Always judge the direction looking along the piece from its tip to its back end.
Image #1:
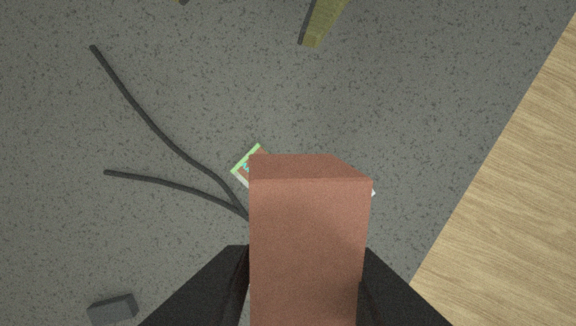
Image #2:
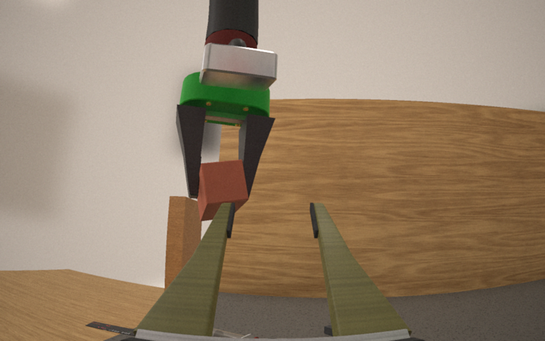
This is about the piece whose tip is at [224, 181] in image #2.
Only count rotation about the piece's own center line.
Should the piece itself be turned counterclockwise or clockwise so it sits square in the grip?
clockwise

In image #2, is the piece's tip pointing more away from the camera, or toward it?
toward

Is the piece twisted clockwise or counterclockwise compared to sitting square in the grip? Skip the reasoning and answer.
counterclockwise
